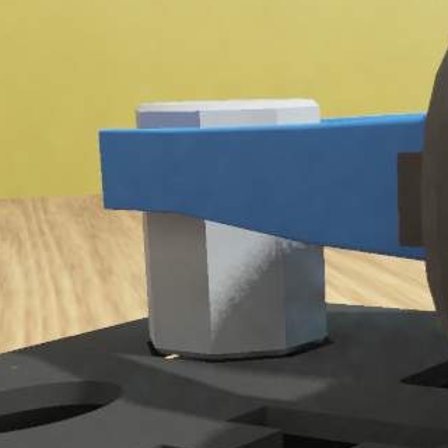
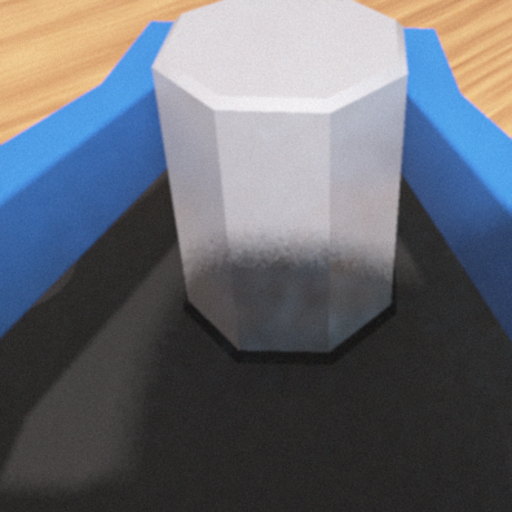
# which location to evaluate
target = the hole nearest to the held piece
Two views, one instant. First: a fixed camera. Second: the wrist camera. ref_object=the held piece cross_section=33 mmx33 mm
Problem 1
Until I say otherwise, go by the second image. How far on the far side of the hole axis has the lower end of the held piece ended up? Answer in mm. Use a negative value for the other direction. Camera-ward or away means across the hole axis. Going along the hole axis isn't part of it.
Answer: +0.3
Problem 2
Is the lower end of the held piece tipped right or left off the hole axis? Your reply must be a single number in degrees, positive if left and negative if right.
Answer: 0
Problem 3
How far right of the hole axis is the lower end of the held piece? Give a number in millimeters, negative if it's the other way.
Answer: -0.1
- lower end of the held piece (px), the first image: (237, 341)
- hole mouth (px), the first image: (239, 342)
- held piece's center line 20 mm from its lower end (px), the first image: (232, 239)
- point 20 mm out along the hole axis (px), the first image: (234, 240)
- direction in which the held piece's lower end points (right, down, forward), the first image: [0.03, 0.97, 0.23]
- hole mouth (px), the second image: (294, 278)
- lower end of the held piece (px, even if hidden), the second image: (293, 276)
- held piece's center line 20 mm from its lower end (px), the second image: (290, 185)
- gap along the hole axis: 0.2 mm
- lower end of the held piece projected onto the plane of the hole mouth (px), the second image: (293, 277)
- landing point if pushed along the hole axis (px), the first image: (237, 342)
